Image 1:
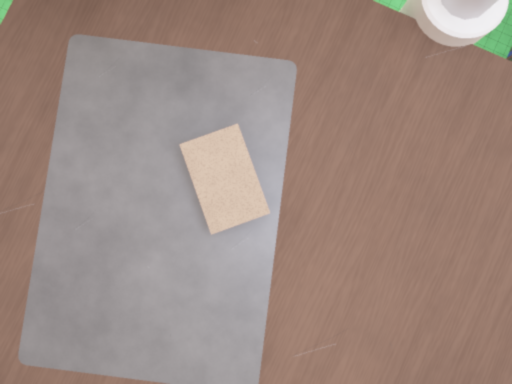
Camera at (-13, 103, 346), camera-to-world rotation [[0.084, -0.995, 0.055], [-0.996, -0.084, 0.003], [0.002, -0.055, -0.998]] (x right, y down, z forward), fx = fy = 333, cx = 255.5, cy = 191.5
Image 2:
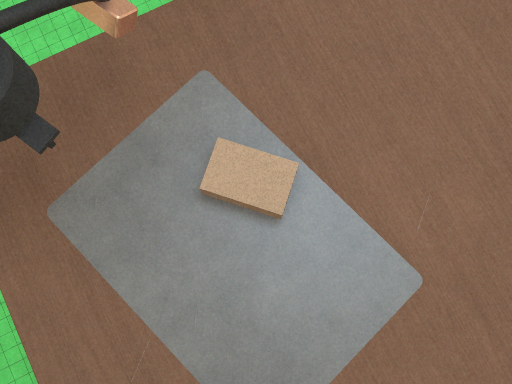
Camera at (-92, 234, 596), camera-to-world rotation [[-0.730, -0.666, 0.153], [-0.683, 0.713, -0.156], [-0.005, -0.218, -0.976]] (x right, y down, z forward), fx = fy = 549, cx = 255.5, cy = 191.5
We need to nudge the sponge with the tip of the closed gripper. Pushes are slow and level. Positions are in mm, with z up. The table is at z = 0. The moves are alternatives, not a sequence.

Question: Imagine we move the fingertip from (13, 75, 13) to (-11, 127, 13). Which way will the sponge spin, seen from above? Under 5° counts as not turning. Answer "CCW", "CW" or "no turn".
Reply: CW

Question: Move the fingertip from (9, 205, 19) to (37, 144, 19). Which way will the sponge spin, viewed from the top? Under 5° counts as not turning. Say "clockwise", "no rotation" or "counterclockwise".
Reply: clockwise

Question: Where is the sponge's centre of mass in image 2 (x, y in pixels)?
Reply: (249, 178)

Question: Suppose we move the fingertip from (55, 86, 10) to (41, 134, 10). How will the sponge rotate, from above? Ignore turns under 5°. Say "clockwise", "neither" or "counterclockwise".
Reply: counterclockwise

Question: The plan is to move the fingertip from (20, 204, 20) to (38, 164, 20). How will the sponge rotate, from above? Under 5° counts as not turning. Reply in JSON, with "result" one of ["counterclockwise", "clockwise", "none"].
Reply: {"result": "clockwise"}

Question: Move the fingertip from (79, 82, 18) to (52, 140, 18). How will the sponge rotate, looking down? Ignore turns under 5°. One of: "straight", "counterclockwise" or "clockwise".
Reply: counterclockwise

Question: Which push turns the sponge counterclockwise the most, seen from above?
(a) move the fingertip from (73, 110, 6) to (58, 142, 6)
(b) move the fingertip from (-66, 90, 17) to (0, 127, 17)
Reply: (a)

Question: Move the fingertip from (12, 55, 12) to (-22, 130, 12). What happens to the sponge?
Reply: It slides, and turns clockwise by about 35° (seen from above).
